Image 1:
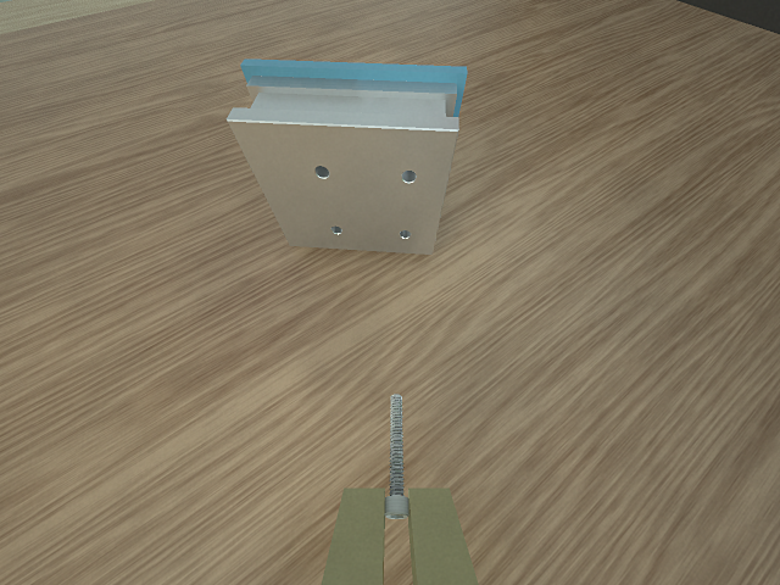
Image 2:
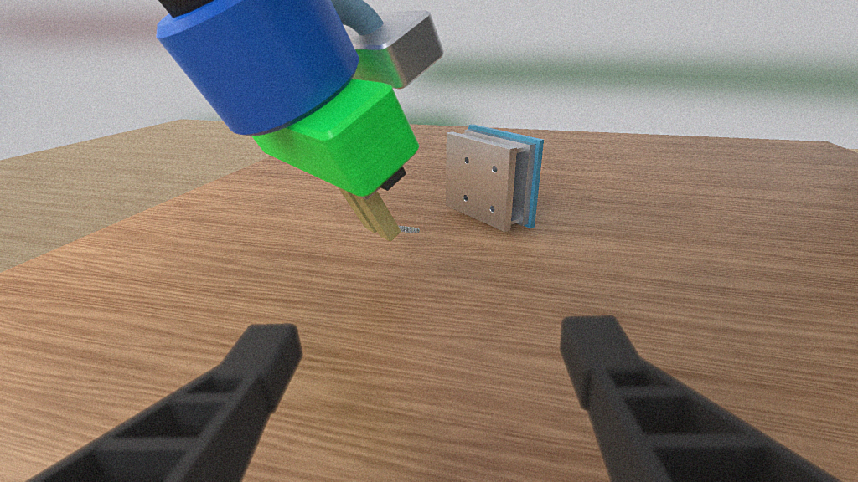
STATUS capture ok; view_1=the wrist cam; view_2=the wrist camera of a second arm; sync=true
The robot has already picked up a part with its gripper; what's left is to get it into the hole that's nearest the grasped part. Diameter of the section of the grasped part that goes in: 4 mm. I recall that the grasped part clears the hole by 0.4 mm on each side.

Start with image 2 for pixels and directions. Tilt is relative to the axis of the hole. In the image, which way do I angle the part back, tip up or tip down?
Tip up
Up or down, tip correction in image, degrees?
Up 17°
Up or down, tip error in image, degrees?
Down 17°
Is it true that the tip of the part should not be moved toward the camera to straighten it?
No
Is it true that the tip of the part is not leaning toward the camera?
Yes
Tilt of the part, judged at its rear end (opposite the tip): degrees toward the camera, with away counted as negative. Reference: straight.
14°
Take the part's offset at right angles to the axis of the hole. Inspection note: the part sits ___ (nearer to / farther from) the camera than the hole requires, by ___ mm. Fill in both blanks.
Nearer to, 1 mm
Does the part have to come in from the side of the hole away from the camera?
No
